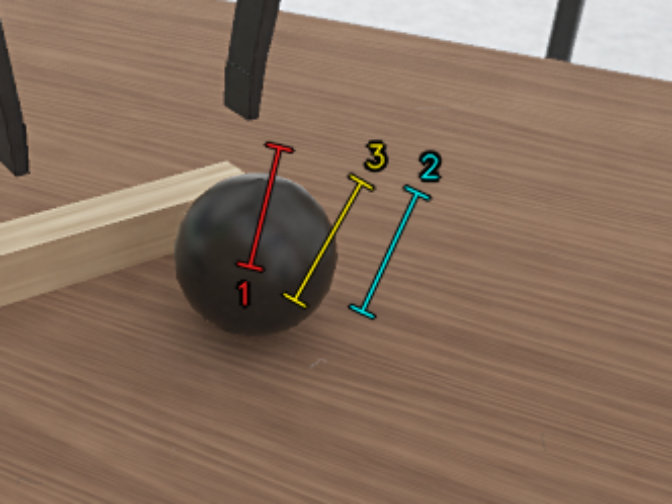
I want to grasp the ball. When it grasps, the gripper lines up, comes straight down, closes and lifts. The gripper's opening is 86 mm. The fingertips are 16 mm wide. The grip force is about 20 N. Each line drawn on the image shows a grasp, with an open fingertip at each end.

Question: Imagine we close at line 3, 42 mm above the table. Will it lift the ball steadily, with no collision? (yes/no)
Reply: no
